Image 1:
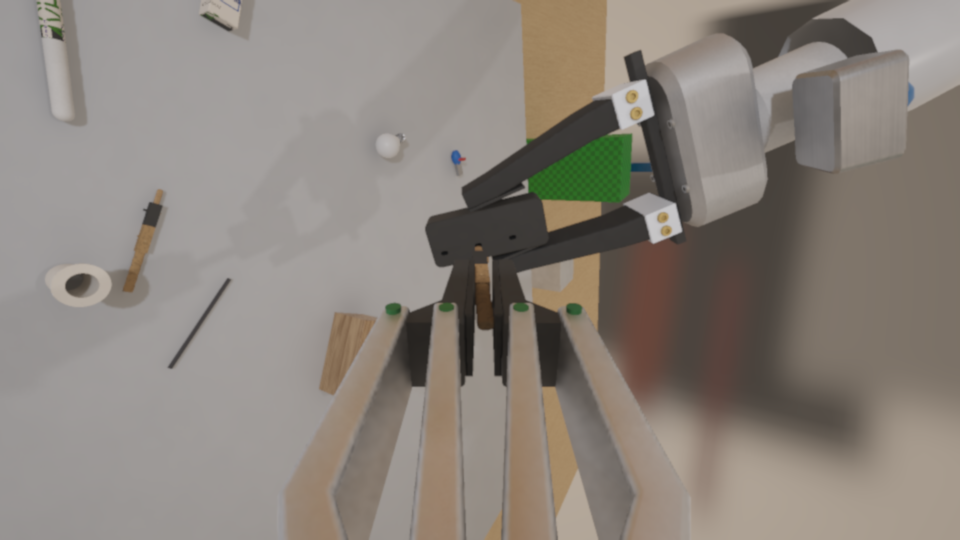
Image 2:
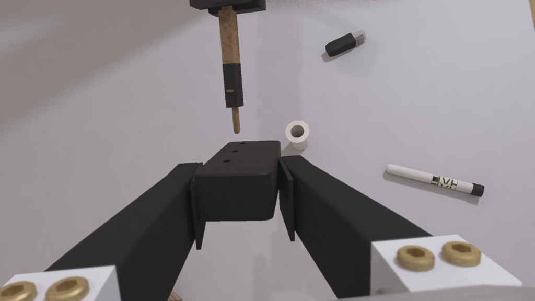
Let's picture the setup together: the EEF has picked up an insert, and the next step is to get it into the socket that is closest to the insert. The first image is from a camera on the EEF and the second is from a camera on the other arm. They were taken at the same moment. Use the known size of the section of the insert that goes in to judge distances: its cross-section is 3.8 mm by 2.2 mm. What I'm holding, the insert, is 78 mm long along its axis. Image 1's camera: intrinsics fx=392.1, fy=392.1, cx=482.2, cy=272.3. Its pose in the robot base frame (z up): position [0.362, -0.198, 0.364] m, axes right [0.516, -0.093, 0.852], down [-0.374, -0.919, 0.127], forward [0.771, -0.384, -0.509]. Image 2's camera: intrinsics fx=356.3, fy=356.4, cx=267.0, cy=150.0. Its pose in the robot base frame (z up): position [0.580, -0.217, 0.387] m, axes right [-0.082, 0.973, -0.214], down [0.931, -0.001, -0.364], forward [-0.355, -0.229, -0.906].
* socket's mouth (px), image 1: (478, 245)
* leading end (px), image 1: (478, 247)
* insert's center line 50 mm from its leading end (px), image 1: (482, 289)
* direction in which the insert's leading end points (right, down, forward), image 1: [-0.04, -0.39, 0.92]
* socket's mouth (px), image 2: (235, 151)
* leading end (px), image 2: (237, 133)
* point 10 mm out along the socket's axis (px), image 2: (234, 127)
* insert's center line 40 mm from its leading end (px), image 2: (229, 33)
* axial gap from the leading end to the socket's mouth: 7.6 mm
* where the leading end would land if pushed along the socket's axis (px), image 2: (238, 151)
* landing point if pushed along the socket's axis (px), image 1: (478, 243)
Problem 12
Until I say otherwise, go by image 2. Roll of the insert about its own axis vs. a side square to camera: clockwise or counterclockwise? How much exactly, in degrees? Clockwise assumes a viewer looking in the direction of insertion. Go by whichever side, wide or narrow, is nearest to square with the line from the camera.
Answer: Unclear from this view: probably between 37° clockwise and 15° counterclockwise. A closer look or another angle would help.
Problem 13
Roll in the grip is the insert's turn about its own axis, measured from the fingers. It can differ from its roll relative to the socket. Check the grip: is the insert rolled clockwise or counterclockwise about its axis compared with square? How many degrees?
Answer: Hard to tell from this view: somewhere between 18° clockwise and 16° counterclockwise. I'd look again from closer, or from another side.
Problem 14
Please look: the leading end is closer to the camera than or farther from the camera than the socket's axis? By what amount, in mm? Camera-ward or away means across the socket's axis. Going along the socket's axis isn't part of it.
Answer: closer, 0.3 mm
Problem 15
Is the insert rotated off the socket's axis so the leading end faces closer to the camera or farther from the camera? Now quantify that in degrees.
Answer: farther, 1°
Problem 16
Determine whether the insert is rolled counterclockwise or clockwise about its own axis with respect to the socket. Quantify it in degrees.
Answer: Can't tell exactly from this view: probably between 35° clockwise and 1° clockwise. I'd look again from closer, or from another side.
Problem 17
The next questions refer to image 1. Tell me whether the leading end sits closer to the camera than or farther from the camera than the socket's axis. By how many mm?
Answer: closer, 1.2 mm
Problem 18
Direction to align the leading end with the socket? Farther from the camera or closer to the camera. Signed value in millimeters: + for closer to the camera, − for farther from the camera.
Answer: -1.2
